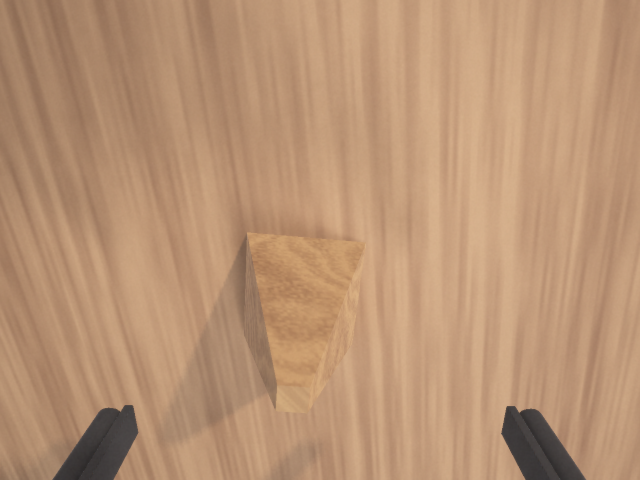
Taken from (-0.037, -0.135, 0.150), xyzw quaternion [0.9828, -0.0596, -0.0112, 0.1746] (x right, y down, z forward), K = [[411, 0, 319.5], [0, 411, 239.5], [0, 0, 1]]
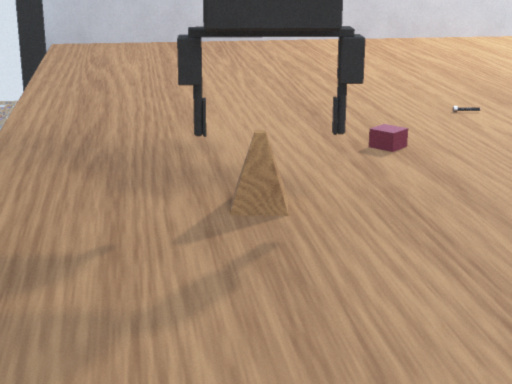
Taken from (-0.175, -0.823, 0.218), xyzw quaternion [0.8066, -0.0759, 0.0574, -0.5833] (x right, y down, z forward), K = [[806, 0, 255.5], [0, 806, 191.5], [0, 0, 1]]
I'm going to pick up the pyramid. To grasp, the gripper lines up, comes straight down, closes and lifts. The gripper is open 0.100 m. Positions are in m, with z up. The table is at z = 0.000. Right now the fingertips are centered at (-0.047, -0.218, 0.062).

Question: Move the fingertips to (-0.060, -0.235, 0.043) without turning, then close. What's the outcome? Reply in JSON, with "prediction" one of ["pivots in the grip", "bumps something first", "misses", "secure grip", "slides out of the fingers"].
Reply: {"prediction": "misses"}
